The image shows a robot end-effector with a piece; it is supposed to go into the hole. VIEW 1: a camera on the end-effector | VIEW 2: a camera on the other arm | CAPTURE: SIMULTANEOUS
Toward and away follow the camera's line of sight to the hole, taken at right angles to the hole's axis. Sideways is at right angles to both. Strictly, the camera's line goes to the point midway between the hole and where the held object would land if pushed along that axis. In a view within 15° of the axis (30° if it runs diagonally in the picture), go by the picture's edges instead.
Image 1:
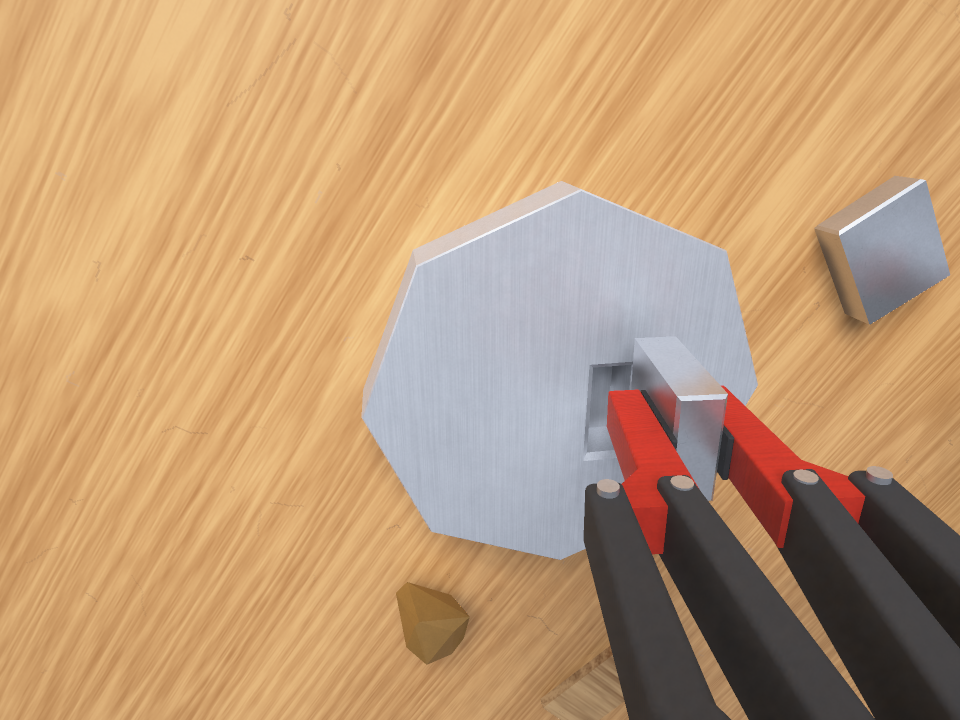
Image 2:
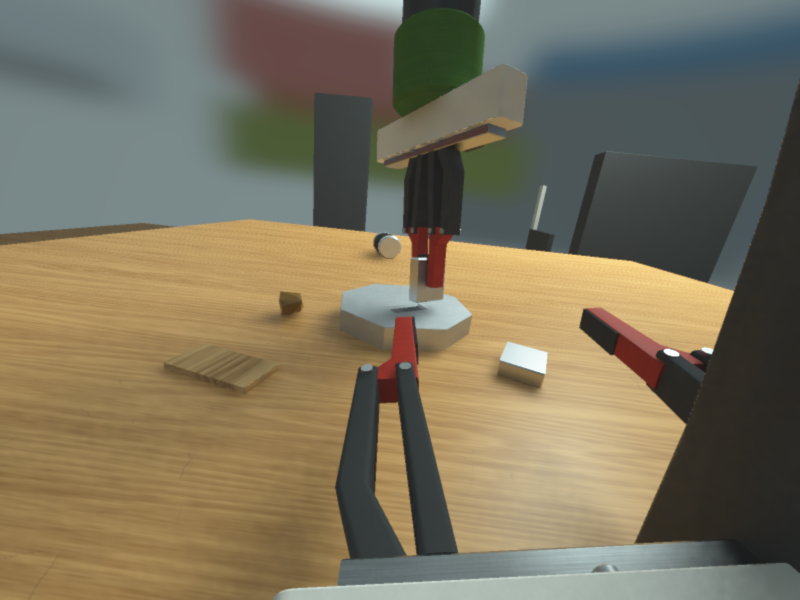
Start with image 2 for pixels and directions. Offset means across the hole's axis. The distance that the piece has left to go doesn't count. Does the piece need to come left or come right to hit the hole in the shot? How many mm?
Left, 16 mm
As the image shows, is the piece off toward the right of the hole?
Yes
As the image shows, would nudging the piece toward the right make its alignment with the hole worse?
Yes
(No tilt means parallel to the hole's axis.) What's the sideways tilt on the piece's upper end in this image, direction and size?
Left, 4°
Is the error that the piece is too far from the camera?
Yes
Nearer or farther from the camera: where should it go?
nearer
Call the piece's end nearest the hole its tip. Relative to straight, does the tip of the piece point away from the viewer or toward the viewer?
toward
